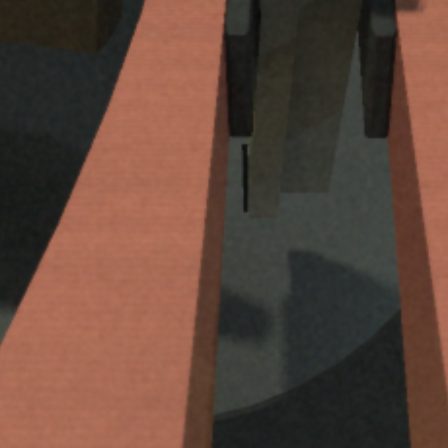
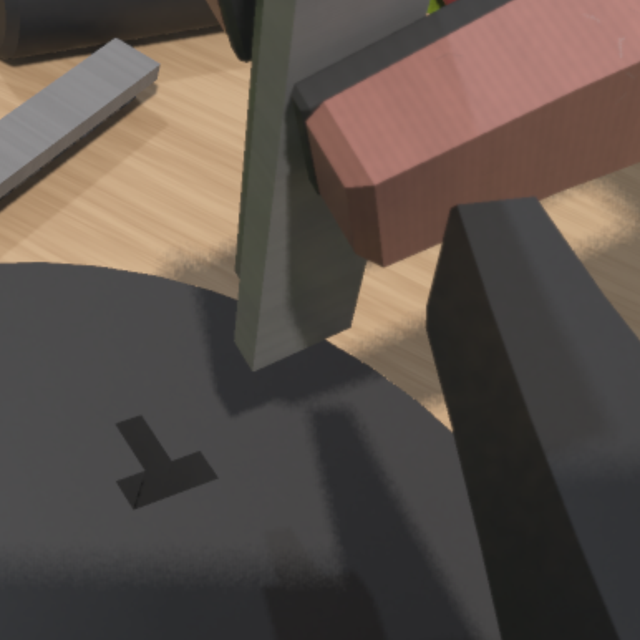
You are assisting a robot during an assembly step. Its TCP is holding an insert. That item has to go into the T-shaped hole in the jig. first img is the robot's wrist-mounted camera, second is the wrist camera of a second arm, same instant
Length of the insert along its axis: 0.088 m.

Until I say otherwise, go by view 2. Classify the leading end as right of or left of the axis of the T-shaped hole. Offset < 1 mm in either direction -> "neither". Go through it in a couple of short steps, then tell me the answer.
Leading end at (274, 309), T-shaped hole at (151, 455)
Gap along the axis ≈ 25.0 mm
Pushed straight in, it lands at (219, 458)
Its miss has a component of 65.1 px right
Scale that way ≈ 9.18 px/mm
Offset = 65.1 / 9.18 = 7.1 mm
=> right
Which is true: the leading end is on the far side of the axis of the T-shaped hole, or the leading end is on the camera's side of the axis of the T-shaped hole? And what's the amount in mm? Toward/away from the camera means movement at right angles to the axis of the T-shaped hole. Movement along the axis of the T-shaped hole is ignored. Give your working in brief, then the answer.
View 2: leading end at (274, 309), T-shaped hole at (151, 455)
View 1: leading end at (287, 183), T-shaped hole at (277, 178)
Let g be the gap along the axis, d the offset away from view 2's camera, and s the offset to the right in view 2
s ≈ 7.1 mm
In view 2 it looks 17.1 mm out along the axis: 0.61 g + 0.8 d - 0.03 s = 17.1
In view 1 it looks 1.6 mm across the axis (right is positive): 0.99 d - 0.15 s = 1.6
Solving: g = 24.9 mm, d = 2.7 mm
=> 2.7 mm to the far side
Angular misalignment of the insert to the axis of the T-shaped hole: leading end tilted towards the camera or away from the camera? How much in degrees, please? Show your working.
If it were straight, the insert would be seen about 44° from end-on
It's seen about 29° from end-on
Its top leans 44 - 29 = 15° towards the camera, so its leading end points away from the camera
=> 15 degrees away
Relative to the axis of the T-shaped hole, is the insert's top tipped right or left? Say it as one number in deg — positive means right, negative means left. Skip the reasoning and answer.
-6
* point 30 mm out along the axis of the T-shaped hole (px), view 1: (316, 123)
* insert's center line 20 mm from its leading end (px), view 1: (297, 100)
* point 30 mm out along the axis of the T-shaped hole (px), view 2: (208, 270)
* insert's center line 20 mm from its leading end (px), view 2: (290, 194)
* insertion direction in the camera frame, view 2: [-0.10, 0.66, 0.75]
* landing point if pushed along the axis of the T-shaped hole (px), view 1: (258, 222)
